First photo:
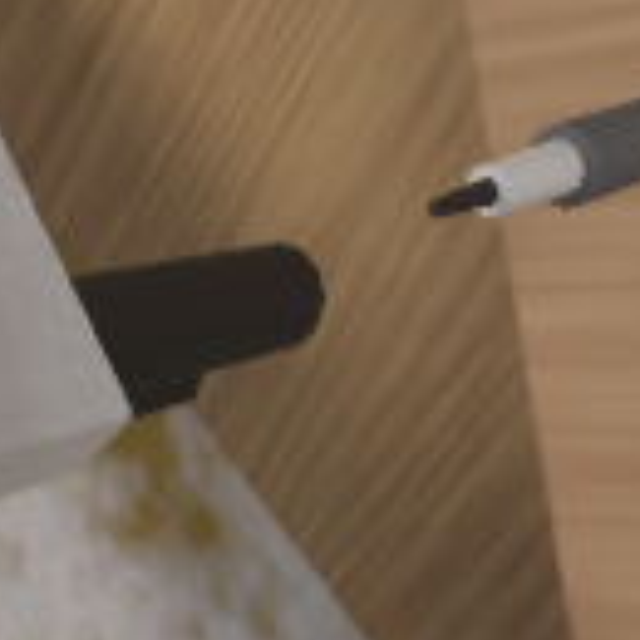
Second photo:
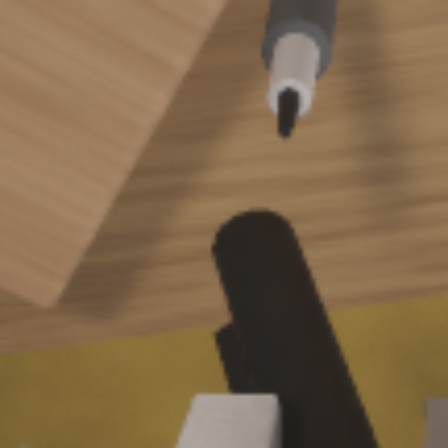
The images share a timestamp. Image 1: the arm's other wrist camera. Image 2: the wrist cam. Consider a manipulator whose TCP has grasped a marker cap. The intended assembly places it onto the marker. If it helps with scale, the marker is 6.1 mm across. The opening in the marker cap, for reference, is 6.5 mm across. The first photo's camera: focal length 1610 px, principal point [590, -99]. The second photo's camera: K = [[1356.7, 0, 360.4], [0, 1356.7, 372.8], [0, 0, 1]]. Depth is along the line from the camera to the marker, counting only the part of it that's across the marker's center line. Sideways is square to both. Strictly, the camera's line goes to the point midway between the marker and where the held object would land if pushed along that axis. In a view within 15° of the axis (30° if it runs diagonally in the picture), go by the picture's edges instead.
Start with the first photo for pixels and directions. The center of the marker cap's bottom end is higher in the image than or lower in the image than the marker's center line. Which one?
lower
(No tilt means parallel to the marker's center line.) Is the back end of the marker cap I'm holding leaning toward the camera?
Yes.
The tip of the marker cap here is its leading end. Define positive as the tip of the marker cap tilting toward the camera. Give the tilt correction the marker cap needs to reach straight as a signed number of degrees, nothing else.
15
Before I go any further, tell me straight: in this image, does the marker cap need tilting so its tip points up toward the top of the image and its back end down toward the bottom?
Yes
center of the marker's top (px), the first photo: [434, 209]
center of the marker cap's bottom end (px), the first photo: [279, 295]
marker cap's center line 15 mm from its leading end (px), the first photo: [180, 318]
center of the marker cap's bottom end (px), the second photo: [254, 244]
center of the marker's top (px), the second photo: [284, 131]
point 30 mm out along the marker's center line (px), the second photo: [264, 267]
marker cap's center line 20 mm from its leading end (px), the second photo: [292, 354]
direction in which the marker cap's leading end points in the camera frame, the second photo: [-0.25, -0.61, 0.75]
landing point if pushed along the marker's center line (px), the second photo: [270, 148]
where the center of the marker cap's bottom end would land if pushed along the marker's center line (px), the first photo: [436, 238]
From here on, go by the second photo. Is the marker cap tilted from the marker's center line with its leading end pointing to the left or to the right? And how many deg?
16° left
